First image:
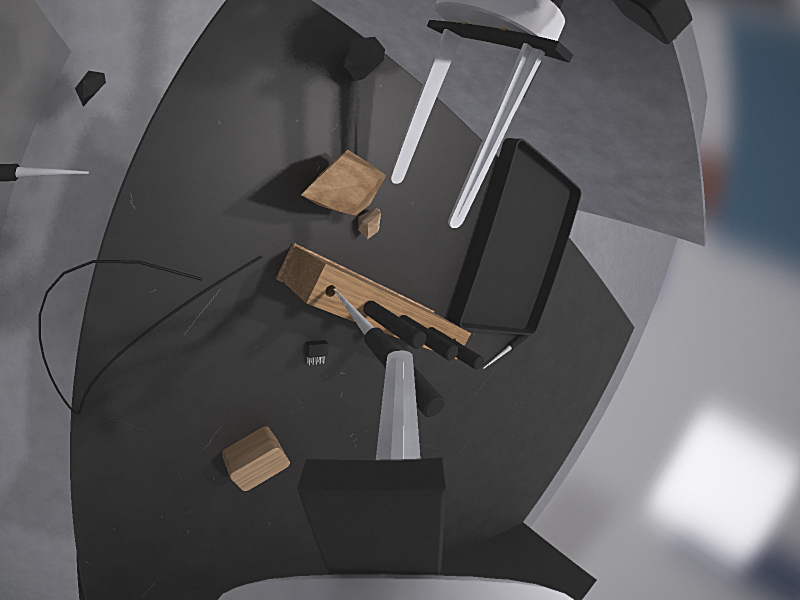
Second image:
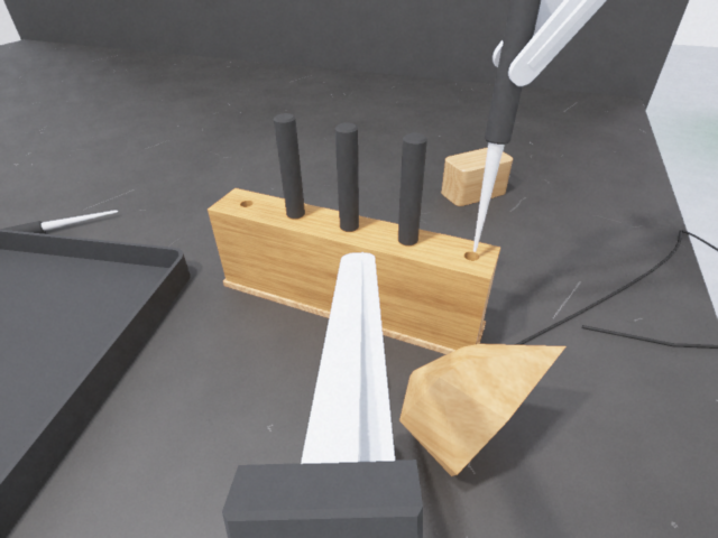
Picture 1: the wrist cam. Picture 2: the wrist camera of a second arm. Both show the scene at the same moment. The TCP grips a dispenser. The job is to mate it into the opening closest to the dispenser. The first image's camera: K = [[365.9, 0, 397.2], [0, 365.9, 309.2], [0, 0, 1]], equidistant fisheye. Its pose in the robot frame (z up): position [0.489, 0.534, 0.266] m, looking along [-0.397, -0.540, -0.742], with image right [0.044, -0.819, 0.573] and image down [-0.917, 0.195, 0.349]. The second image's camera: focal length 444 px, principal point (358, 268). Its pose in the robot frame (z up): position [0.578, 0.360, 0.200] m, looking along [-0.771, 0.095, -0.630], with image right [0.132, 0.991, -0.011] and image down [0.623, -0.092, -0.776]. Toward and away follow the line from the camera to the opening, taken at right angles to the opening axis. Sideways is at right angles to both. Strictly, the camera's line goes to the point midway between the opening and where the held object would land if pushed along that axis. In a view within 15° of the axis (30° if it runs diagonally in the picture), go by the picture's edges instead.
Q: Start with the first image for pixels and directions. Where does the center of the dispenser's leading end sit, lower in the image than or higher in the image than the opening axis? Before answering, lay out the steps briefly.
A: Tip at (334, 289), opening at (330, 291)
Gap along the axis ≈ 5.4 mm
Pushed straight in, it lands at (331, 286)
Its miss has a component of 3.5 px toward the top of the picture
Scale that way ≈ 1.53 px/mm
Offset = 3.5 / 1.53 = 2.3 mm
Answer: Higher
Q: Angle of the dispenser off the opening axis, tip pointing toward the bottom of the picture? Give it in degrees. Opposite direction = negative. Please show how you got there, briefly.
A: Tip at (334, 289)
50 mm back along its center line: (368, 330)
If it were straight, that would be at (375, 318)
The difference has a component of 14.2 px toward the bottom of the picture
At about 1.87 px/mm, that's 14.2 / 1.87 = 7.6 mm
Its tail end leans asin(7.6 / 50) = 9° that way, so its tip points toward the top of the picture
Answer: -9
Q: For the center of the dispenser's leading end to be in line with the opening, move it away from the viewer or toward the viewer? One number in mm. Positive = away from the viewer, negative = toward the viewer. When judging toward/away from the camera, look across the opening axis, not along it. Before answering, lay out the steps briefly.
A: The first image: tip at (334, 289), opening at (330, 291)
The second image: tip at (474, 251), opening at (471, 256)
Let g be the gap along the axis, d the offset away from the first image's camera, and s the offset downward in the first image
s ≈ -2.3 mm
In the first image it looks 1.4 mm out along the axis: 0.53 g + 0.85 d + 0.01 s = 1.4
In the second image it looks 2.8 mm out along the axis: 0.81 g + 0.17 d + 0.57 s = 2.8
Solving: g = 5.4 mm, d = -1.7 mm
Answer: 1.7
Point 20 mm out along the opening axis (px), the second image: (477, 223)
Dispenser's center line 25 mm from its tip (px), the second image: (484, 204)
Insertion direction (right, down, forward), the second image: [0.01, 0.78, 0.63]
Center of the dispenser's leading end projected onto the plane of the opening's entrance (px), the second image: (473, 259)
